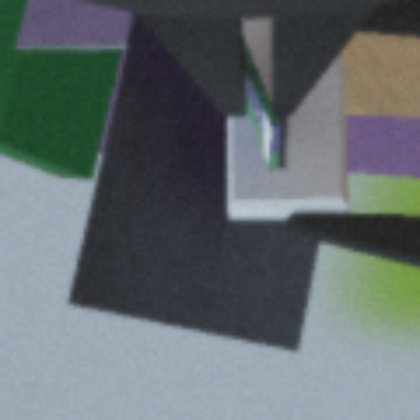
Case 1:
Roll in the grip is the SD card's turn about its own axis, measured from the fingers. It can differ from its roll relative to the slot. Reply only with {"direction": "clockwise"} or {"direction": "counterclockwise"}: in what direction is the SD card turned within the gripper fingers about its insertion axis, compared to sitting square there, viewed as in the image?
{"direction": "counterclockwise"}
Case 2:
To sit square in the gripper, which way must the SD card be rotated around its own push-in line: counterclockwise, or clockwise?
It must be rotated clockwise, by 20.3 degrees.
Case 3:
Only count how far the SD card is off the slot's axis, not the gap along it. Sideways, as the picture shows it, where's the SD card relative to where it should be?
Too far left
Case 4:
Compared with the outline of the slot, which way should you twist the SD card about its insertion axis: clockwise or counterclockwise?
Twist it clockwise.
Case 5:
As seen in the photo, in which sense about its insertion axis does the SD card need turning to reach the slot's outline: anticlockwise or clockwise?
clockwise
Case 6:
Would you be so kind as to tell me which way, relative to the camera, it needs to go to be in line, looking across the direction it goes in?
Away from the camera
